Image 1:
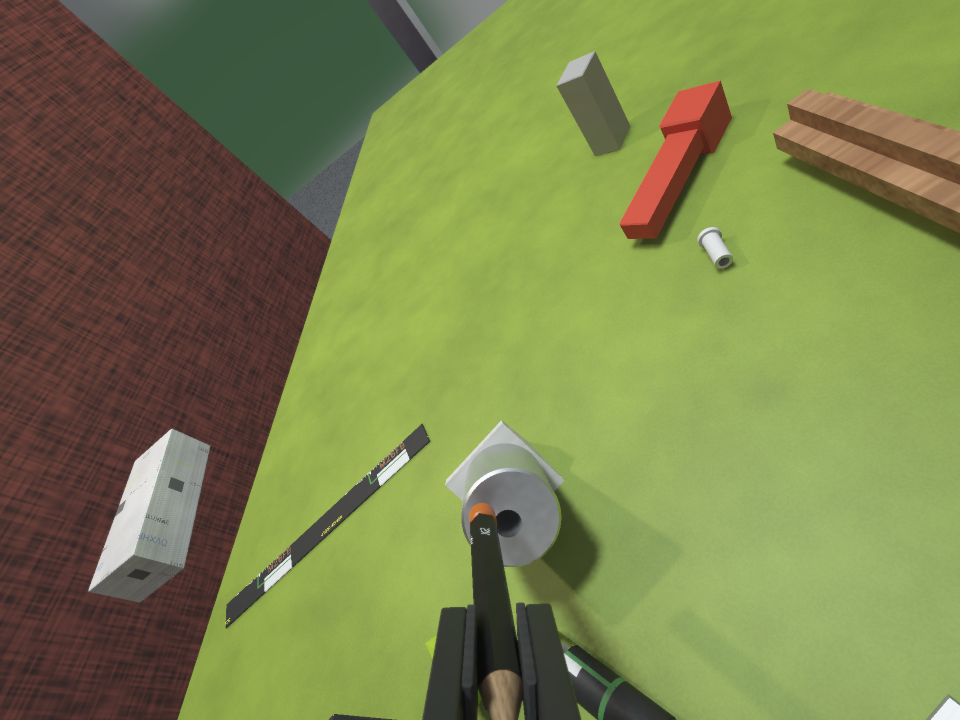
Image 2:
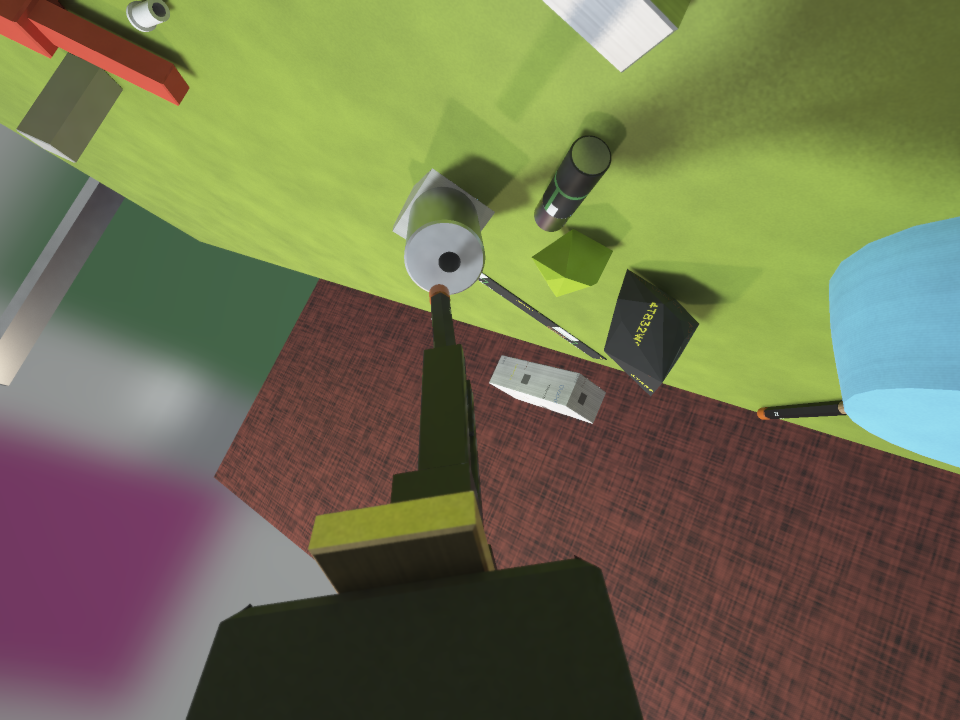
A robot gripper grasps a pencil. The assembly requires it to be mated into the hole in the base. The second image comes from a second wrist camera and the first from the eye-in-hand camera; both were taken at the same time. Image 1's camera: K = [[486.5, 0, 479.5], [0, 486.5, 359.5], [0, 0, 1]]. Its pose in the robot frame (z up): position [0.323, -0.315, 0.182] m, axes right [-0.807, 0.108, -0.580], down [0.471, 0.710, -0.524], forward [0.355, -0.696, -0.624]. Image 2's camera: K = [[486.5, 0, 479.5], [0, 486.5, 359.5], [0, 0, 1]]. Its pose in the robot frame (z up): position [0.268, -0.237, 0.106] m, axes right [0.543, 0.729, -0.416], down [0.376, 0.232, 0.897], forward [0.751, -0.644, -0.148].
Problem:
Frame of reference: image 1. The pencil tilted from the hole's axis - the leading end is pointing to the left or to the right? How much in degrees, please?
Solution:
Left, 2°

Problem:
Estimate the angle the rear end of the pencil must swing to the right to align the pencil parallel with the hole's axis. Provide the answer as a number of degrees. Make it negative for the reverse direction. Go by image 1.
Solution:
-2

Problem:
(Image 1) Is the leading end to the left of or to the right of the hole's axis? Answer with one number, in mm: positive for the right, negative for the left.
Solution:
-8.4

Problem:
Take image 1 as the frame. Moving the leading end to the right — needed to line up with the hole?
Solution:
Yes

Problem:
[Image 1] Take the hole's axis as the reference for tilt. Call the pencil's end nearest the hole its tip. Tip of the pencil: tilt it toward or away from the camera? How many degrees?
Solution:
Away, 3°

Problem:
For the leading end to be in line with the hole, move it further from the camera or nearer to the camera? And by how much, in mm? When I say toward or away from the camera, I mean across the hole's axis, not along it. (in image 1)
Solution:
Further, 6.8 mm

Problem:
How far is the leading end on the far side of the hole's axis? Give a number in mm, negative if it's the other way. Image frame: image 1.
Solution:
-6.8
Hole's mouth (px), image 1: (508,523)
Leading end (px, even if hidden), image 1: (482,514)
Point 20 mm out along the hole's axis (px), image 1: (511,546)
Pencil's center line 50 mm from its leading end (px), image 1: (491,600)
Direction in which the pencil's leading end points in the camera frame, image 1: [-0.04, -0.06, 1.00]
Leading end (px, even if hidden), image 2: (439,292)
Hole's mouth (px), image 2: (449,262)
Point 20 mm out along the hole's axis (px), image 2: (450,283)
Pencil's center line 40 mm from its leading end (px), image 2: (444,340)
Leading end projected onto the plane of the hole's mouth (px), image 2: (438,282)
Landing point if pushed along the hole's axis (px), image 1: (482,506)
